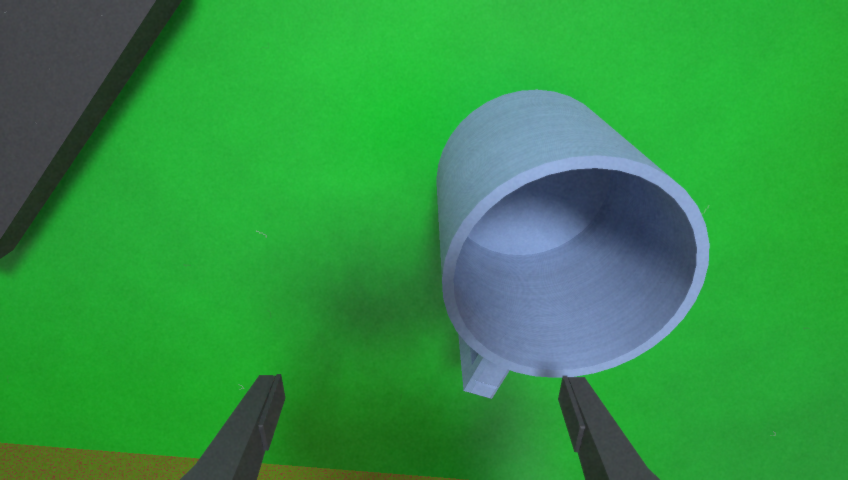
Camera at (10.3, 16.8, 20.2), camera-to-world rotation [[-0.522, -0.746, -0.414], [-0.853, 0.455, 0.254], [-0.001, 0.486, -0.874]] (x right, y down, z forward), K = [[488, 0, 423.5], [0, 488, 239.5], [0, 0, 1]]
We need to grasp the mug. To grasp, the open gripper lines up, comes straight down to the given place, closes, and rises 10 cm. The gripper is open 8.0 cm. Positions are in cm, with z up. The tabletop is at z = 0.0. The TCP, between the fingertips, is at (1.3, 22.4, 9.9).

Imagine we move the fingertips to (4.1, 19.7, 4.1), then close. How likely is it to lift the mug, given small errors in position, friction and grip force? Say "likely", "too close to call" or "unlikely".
likely

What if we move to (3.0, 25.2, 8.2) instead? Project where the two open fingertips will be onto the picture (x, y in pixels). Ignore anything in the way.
(194, 345) and (443, 346)

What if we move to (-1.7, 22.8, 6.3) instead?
(350, 366) and (558, 367)

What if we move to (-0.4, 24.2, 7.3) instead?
(294, 378) and (515, 379)

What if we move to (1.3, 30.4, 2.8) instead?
(187, 334) and (361, 335)

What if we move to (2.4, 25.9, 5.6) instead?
(220, 317) and (432, 319)

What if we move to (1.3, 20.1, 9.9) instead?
(348, 354) and (636, 355)

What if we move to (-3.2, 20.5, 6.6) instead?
(421, 375) and (633, 376)
